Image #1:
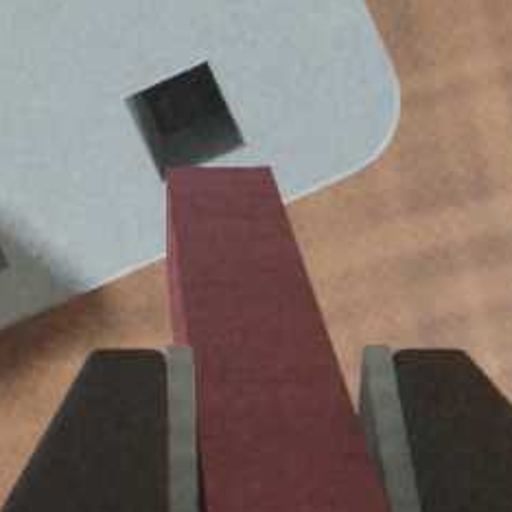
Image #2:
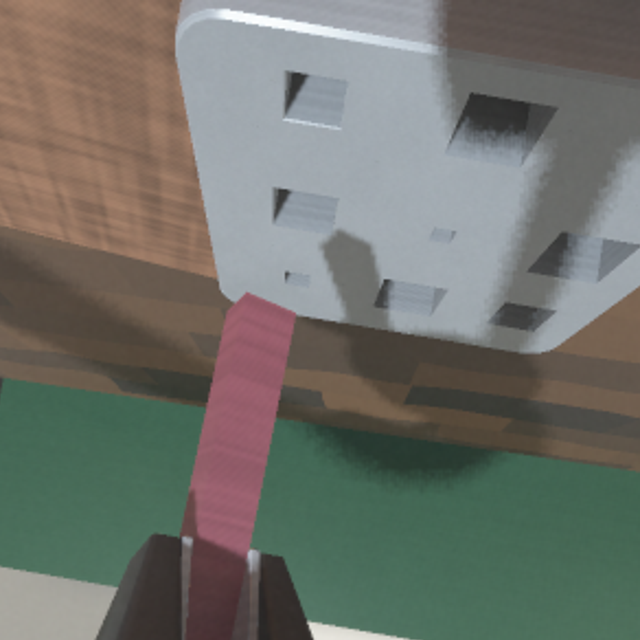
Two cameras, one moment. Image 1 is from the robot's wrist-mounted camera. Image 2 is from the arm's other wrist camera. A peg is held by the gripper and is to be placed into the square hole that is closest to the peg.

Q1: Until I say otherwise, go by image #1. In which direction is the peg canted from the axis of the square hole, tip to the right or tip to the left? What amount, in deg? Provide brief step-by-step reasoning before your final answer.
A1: Tip at (218, 217)
50 mm back along its center line: (273, 483)
If it were straight, that would be at (239, 460)
The difference has a component of 34.2 px to the right
At about 15.94 px/mm, that's 34.2 / 15.94 = 2.1 mm
Its rear end leans asin(2.1 / 50) = 2° that way, so its tip points to the left
So: Left, 2°
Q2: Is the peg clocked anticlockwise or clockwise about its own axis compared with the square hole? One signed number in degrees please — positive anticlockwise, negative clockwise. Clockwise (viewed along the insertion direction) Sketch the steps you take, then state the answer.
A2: Across its tip, its midline runs from (166, 217) to (269, 216)
Matched to the square hole, that would run from (170, 238) to (265, 195)
So it's rolled about 25° clockwise
So: -25
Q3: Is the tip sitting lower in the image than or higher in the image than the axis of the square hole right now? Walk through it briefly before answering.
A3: Tip at (218, 217), square hole at (183, 121)
Gap along the axis ≈ 42.0 mm
Pushed straight in, it lands at (208, 113)
Its miss has a component of 8.2 px toward the top of the picture
Scale that way ≈ 7.99 px/mm
Offset = 8.2 / 7.99 = 1.0 mm
So: Higher
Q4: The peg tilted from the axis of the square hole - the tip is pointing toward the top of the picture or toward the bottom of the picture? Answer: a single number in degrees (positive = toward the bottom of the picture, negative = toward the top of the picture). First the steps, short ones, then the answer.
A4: Tip at (218, 217)
50 mm back along its center line: (273, 483)
If it were straight, that would be at (239, 460)
The difference has a component of 23.0 px toward the bottom of the picture
At about 15.27 px/mm, that's 23.0 / 15.27 = 1.5 mm
Its rear end leans asin(1.5 / 50) = 2° that way, so its tip points toward the top of the picture
So: -2
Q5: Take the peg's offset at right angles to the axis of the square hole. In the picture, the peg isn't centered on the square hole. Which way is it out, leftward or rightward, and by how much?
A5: Rightward, 3.1 mm
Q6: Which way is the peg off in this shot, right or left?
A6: It's off to the right.
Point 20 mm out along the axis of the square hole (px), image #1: (184, 165)
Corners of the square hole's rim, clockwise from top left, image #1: (122, 98), (206, 61), (244, 143), (161, 181)
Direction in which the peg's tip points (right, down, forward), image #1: [-0.03, -0.14, 0.99]
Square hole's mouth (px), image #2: (314, 101)
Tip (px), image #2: (260, 312)
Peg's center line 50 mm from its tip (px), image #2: (206, 577)
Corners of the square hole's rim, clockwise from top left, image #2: (285, 71), (347, 82), (340, 128), (284, 119)
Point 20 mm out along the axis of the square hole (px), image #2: (297, 202)
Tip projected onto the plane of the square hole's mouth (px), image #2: (297, 97)
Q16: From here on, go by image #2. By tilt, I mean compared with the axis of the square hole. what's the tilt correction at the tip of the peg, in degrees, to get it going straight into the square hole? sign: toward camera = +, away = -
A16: +2°
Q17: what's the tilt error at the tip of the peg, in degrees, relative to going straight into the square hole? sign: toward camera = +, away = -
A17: -2°
